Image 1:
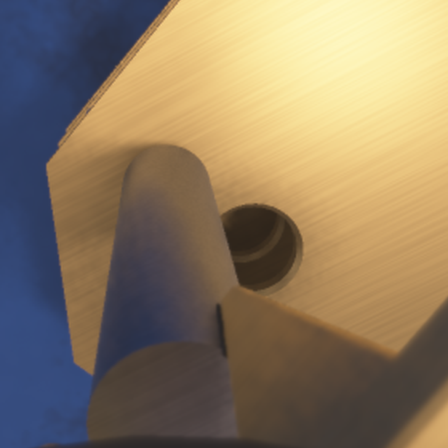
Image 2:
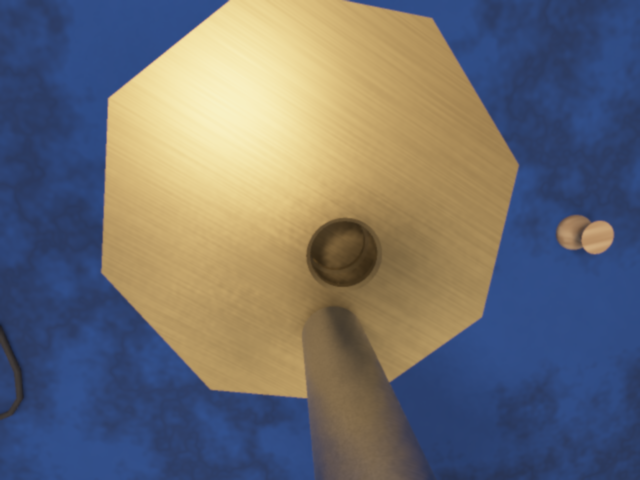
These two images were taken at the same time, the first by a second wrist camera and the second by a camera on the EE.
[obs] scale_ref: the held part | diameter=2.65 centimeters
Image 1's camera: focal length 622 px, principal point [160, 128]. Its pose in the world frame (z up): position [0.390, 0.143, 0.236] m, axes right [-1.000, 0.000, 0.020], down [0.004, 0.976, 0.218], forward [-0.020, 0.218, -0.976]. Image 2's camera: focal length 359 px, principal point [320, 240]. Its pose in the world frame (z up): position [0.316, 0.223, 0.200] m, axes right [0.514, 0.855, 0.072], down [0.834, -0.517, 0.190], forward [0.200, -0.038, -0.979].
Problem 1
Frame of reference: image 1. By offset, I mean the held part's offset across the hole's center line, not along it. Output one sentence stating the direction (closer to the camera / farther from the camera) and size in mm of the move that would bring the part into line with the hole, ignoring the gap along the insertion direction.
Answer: Move it 28.6 mm farther from the camera.
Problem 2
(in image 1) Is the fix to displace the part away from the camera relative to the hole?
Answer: Yes
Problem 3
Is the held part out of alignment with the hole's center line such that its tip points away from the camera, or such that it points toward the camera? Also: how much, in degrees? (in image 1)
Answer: toward, 1°
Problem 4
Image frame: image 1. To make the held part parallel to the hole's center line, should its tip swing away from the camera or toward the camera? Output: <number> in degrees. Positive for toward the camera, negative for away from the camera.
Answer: -1
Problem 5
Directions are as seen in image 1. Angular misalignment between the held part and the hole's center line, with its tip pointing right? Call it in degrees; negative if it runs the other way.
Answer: 1
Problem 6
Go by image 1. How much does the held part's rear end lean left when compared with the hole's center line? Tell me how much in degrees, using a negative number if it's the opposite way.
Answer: 1
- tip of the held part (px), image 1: [166, 187]
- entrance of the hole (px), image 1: [252, 251]
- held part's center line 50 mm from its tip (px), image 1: [170, 259]
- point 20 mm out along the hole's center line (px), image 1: [264, 281]
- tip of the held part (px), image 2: [332, 335]
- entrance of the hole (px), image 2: [344, 255]
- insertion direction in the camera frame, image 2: [-0.07, -0.19, 0.98]
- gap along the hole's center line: 2.0 mm
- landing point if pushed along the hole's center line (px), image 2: [332, 333]
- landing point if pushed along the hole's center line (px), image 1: [166, 185]
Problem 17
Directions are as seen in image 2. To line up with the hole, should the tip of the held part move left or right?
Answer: right
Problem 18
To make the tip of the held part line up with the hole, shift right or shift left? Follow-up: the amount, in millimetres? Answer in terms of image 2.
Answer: right, 16.1 mm
